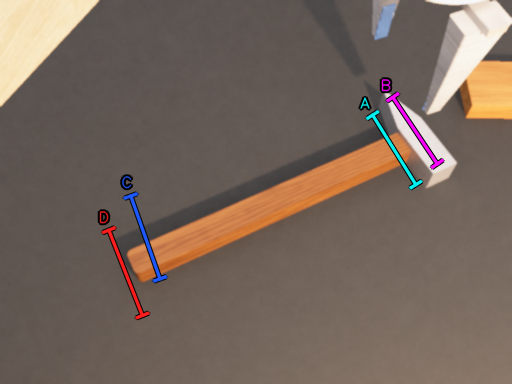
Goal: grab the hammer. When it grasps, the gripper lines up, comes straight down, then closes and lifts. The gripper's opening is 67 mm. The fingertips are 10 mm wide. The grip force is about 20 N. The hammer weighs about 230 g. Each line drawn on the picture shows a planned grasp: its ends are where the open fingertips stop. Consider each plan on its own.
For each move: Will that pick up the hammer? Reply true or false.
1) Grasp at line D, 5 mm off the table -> false
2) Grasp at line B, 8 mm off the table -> false
